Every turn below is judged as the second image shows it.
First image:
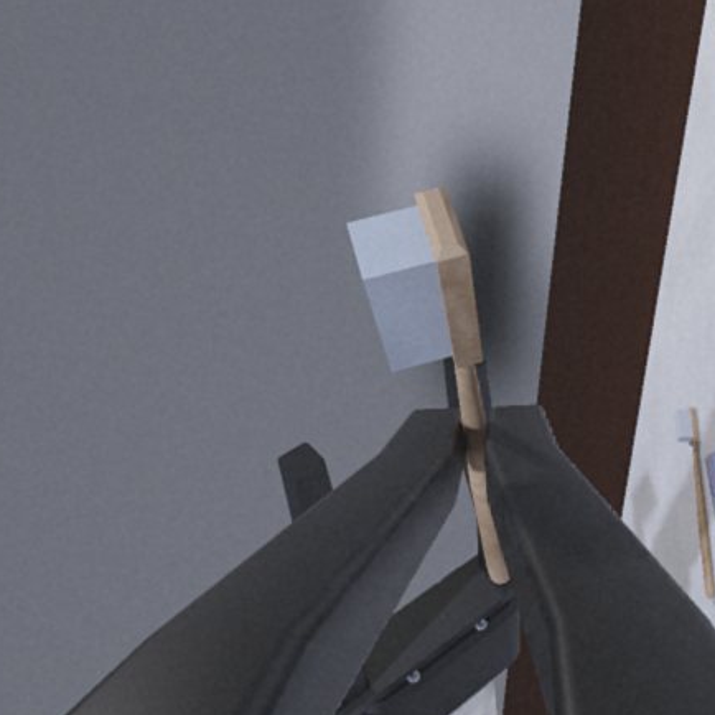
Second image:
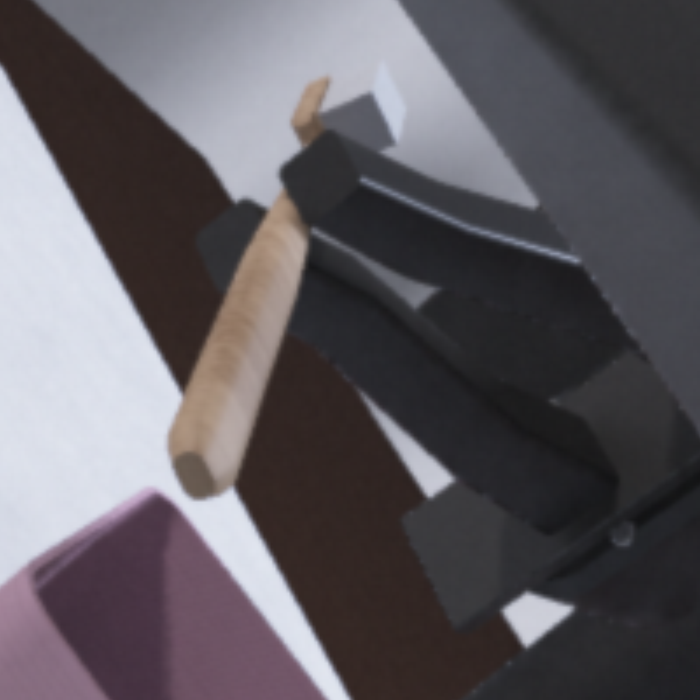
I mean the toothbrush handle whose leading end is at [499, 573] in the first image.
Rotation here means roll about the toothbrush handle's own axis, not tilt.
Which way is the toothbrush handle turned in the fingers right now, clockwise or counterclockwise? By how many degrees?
clockwise, 15.3°

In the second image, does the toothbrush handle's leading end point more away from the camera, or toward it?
toward
